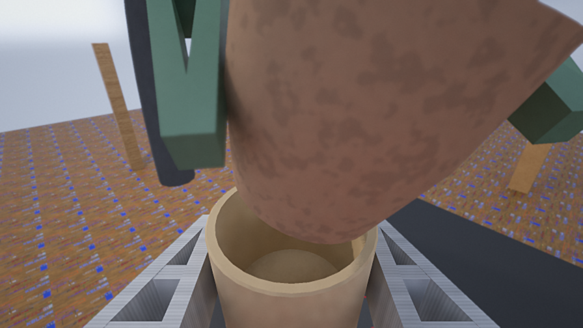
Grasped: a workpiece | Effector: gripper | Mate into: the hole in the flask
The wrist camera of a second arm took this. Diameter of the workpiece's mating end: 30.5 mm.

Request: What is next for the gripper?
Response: Swing the workpiece's tail end 17° left and 5° away from the camera, pivoting on its leading end. Shift the workpiece 2.7 mm left and 6.1 mm away from the camera. Then guide it straight in.
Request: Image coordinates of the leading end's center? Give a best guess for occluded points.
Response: [307, 180]
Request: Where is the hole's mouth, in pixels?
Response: [291, 216]
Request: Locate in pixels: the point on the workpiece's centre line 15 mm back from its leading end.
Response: [344, 96]
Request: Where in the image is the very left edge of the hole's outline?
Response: [217, 214]
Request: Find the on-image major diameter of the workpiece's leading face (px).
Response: 151
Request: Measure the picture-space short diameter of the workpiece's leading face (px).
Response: 93
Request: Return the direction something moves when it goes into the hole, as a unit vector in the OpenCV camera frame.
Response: [0.00, 0.85, 0.52]
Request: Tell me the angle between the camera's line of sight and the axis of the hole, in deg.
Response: 47
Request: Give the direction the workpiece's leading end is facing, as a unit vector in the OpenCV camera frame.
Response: [-0.29, 0.76, 0.58]
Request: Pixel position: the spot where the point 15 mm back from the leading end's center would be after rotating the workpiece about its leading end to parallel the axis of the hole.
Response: [310, 88]
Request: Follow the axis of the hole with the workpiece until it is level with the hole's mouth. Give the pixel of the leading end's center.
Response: [304, 238]
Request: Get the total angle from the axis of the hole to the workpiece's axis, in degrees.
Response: 18
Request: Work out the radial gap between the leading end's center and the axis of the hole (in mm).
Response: 6.7
